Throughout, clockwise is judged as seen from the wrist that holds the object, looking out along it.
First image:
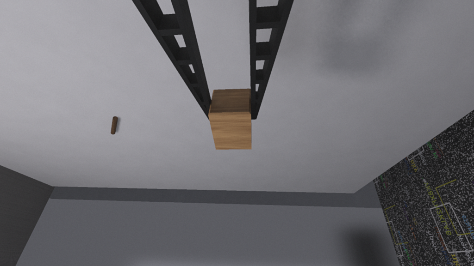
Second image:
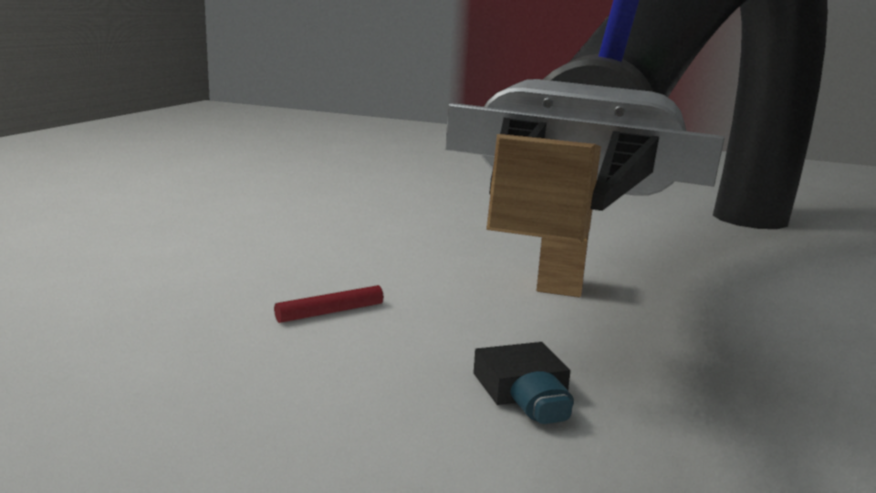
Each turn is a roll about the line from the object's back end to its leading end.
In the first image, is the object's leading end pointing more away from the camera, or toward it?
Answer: away

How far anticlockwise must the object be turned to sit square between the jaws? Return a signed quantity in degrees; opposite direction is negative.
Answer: 2
